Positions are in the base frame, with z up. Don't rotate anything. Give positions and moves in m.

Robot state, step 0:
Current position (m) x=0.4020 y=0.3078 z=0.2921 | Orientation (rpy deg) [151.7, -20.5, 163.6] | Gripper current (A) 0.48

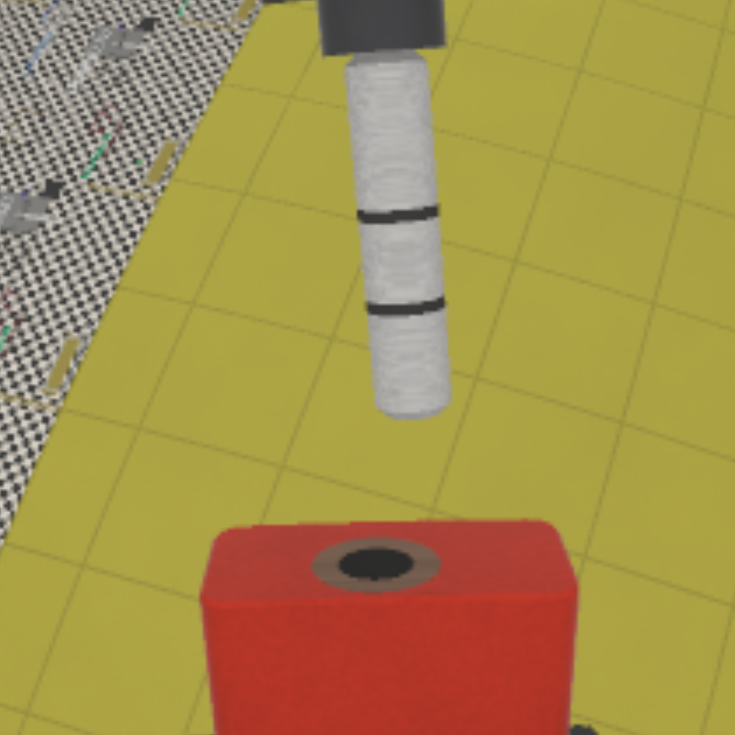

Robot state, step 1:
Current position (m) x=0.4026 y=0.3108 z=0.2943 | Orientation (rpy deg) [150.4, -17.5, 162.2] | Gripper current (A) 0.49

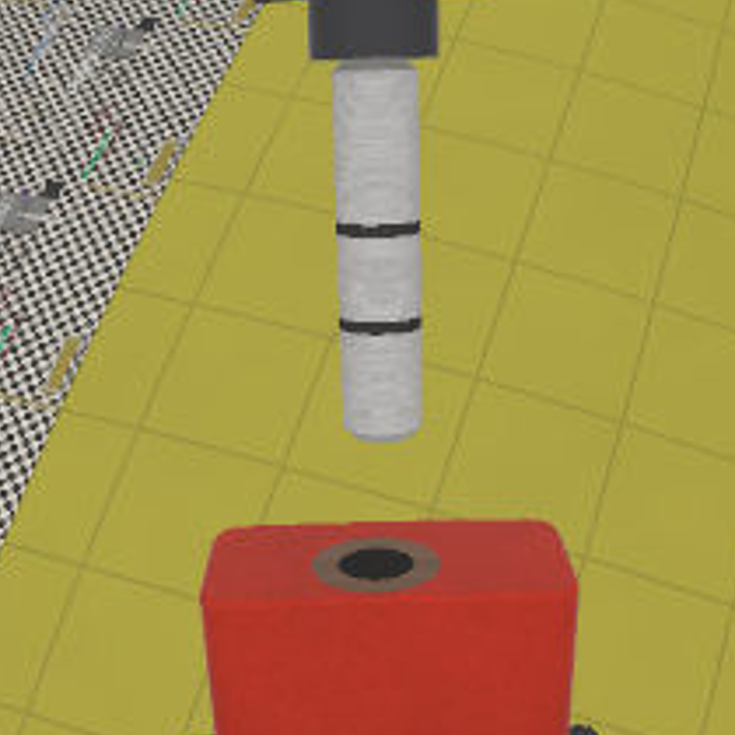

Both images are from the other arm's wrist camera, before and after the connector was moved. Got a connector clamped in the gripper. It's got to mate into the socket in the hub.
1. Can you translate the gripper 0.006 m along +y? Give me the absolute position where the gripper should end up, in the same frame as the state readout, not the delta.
x=0.4026 y=0.3168 z=0.2943
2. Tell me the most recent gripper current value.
0.49 A
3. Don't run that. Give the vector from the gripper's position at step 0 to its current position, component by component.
x=0.0006 y=0.0030 z=0.0022
